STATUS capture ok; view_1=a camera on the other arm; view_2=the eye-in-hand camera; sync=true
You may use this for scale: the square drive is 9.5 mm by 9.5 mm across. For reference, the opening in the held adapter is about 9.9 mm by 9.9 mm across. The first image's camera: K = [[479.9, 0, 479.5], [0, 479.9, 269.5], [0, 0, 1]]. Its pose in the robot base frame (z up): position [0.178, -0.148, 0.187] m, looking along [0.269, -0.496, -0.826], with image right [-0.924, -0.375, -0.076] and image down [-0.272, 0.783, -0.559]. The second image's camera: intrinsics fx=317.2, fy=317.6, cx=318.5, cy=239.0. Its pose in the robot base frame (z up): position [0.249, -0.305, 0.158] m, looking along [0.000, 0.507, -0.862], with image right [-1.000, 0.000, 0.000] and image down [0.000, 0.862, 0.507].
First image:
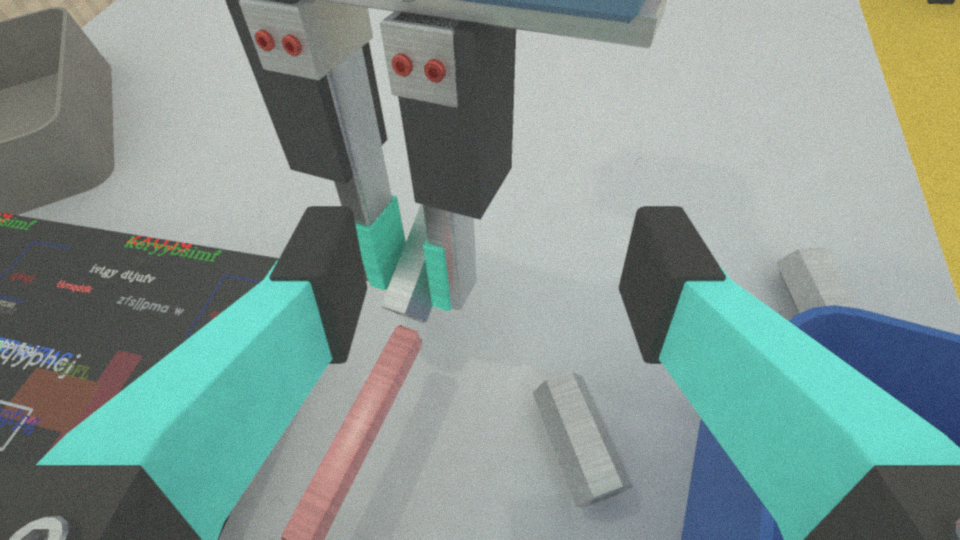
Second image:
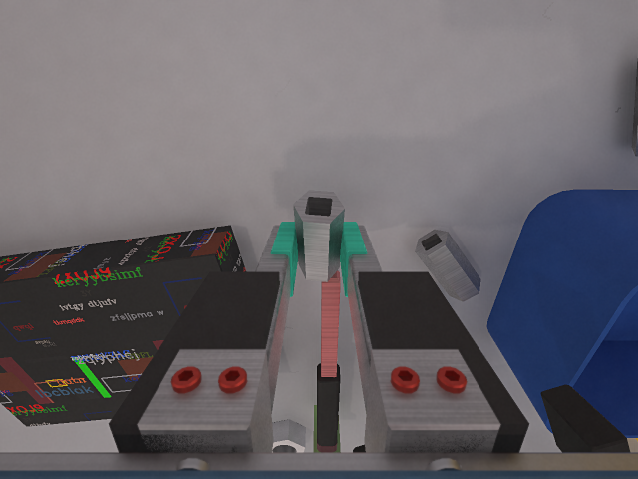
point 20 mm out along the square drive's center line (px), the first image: (434, 288)
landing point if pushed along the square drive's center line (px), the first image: (397, 326)
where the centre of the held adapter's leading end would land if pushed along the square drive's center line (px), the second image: (318, 274)

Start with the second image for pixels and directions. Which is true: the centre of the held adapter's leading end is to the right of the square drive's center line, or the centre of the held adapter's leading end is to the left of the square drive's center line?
left
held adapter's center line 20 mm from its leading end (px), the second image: (318, 240)
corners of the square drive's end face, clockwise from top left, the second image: (323, 270), (338, 270), (339, 279), (323, 279)

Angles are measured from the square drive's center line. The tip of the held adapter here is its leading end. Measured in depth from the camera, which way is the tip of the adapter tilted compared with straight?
Away from the camera

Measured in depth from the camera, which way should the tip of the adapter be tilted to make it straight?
Toward the camera

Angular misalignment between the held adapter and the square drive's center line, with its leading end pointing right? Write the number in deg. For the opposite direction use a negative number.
0
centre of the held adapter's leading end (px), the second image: (318, 266)
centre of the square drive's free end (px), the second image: (330, 274)

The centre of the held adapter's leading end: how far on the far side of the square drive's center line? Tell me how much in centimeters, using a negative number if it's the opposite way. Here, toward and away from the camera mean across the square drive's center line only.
-0.04
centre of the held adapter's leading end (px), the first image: (403, 315)

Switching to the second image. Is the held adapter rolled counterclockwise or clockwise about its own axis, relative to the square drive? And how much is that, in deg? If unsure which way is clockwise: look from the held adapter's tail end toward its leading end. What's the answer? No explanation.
6° clockwise
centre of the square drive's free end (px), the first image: (411, 332)
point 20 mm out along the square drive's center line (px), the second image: (331, 240)

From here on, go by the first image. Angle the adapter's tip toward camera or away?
toward
